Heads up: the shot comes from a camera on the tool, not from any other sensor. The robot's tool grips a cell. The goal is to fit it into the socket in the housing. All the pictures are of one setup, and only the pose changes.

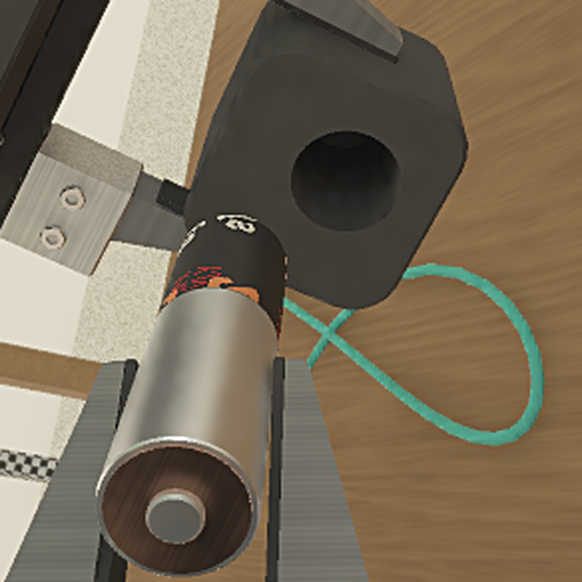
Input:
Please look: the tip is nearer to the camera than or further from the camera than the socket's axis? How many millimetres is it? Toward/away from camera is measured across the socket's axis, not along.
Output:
further, 2.2 mm

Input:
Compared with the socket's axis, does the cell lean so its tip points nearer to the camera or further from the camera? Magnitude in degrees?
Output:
further, 5°

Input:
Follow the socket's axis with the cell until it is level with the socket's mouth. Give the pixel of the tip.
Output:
[248, 186]

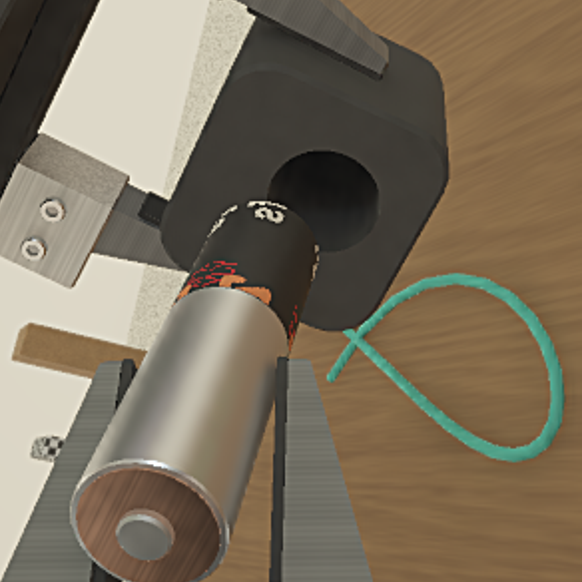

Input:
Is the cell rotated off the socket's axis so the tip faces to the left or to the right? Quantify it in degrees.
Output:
right, 4°

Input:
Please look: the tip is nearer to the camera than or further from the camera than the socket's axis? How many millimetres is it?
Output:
nearer, 1.5 mm

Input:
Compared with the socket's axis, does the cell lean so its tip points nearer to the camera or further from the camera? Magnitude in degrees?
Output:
nearer, 1°

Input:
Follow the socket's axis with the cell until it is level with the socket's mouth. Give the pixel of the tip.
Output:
[281, 184]

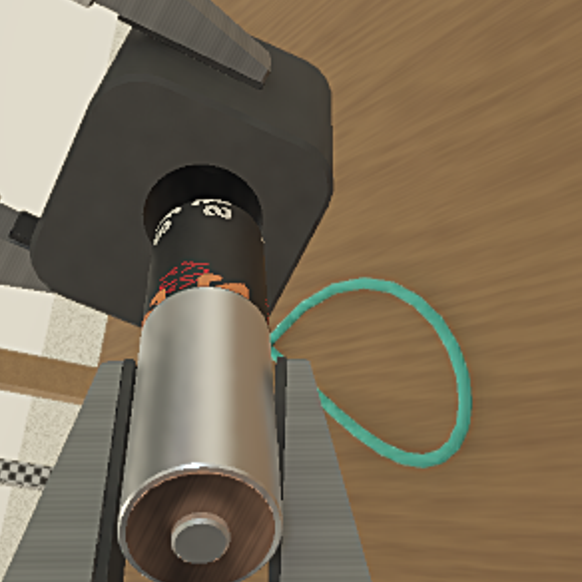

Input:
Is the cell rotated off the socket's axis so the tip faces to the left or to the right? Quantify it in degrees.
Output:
left, 5°

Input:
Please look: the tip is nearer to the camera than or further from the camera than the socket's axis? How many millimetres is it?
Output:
nearer, 2.1 mm

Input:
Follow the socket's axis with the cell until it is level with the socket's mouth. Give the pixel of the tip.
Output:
[216, 207]

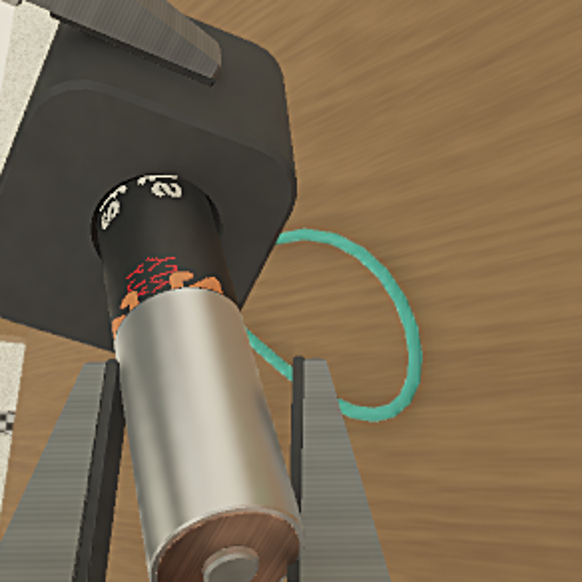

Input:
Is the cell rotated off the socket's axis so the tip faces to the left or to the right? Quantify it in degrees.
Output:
left, 11°

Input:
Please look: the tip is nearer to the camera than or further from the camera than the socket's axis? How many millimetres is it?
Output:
nearer, 2.7 mm

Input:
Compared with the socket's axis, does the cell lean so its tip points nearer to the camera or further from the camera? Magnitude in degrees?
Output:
nearer, 6°

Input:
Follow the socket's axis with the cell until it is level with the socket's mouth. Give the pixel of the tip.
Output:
[155, 213]

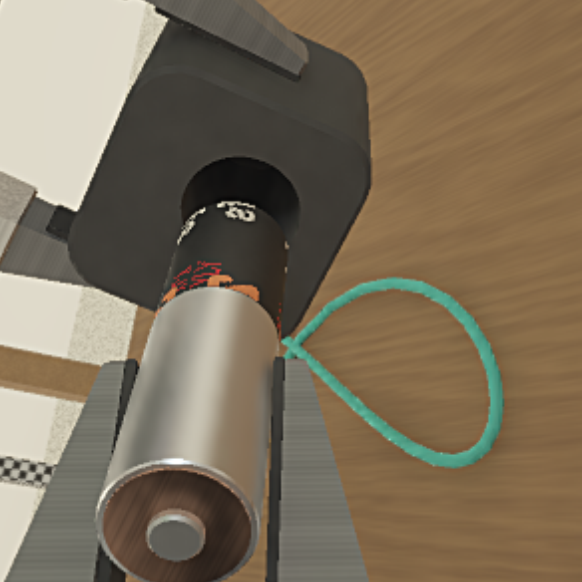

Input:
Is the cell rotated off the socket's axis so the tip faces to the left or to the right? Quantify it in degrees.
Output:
0°

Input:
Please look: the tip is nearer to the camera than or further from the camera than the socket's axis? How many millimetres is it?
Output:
0.0 mm

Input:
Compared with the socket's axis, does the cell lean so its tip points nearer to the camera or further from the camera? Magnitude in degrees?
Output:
0°

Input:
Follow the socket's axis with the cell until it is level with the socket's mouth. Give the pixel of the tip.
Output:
[240, 211]

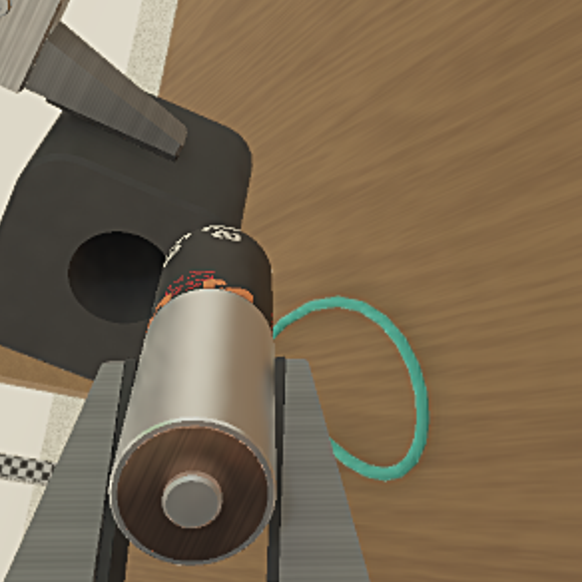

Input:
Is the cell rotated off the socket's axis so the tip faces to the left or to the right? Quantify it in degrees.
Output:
left, 1°

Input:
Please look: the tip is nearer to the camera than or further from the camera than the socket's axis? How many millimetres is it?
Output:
nearer, 20.4 mm

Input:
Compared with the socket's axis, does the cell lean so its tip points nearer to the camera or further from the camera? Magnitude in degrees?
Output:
further, 10°

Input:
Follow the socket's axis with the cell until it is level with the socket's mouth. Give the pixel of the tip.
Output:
[236, 190]

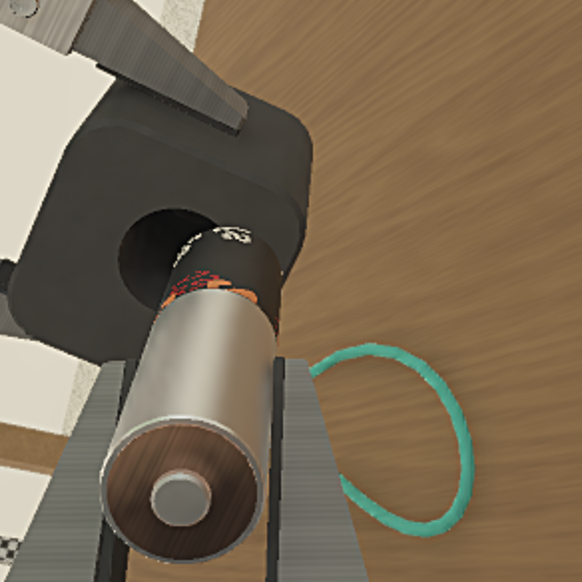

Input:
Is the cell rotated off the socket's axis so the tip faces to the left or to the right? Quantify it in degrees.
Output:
0°

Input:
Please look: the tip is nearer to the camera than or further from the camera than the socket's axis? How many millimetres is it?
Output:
nearer, 5.4 mm

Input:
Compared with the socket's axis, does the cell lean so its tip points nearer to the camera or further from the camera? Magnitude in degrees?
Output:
further, 5°

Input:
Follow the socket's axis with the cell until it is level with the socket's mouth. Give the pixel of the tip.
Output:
[236, 243]

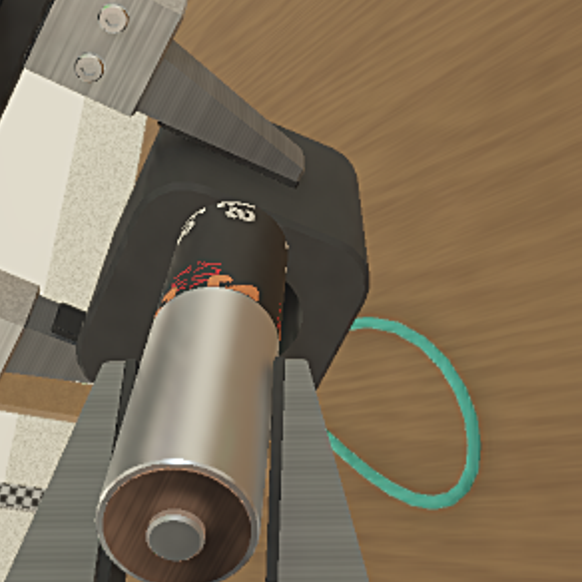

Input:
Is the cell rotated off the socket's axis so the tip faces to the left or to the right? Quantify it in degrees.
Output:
right, 2°

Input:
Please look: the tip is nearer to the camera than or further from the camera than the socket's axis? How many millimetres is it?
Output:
nearer, 16.7 mm

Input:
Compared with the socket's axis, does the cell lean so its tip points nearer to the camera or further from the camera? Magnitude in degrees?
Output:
0°

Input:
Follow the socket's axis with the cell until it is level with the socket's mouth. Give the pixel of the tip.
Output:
[237, 211]
